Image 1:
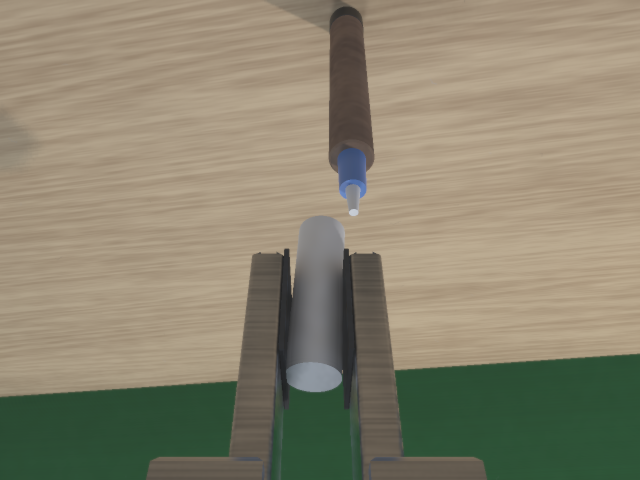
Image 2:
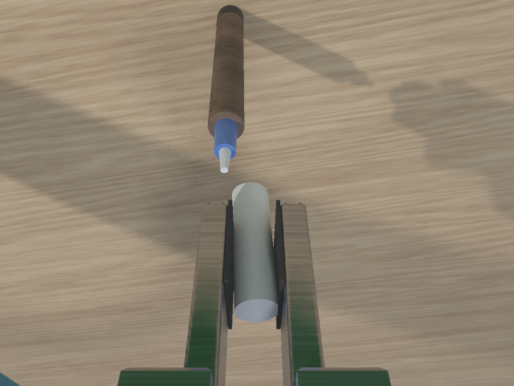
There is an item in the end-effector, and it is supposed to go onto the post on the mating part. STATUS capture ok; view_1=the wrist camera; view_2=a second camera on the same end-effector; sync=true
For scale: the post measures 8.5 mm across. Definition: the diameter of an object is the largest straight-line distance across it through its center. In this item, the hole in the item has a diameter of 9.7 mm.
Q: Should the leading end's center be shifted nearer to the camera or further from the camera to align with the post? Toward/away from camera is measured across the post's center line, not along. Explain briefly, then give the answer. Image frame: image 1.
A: Image 1: leading end at [322, 231], post at [353, 212]
Image 2: leading end at [249, 194], post at [224, 170]
Let g be the gap along the axis, d the offset away from image 1's camera, and s the offset to the right in image 1
s ≈ -8.3 mm
In image 1 it looks 4.4 mm out along the axis: 0.68 g + 0.73 d + 0.03 s = 4.4
In image 2 it looks 7.4 mm out along the axis: 0.68 g - 0.73 d + 0.09 s = 7.4
Solving: g = 9.4 mm, d = -2.4 mm
Answer: further

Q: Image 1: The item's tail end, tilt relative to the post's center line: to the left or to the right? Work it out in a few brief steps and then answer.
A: Leading end at [322, 231]
30 mm back along its center line: [315, 330]
If it were straight, that would be at [319, 330]
The difference has a component of 4.0 px to the left
At about 4.69 px/mm, that's 4.0 / 4.69 = 0.9 mm
Its tail end leans asin(0.9 / 30) = 2° that way, so its leading end points to the right
Answer: left
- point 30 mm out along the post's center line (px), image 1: [357, 301]
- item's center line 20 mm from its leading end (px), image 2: [252, 244]
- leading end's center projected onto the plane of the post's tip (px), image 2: [249, 174]
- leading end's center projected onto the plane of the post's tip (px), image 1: [322, 206]
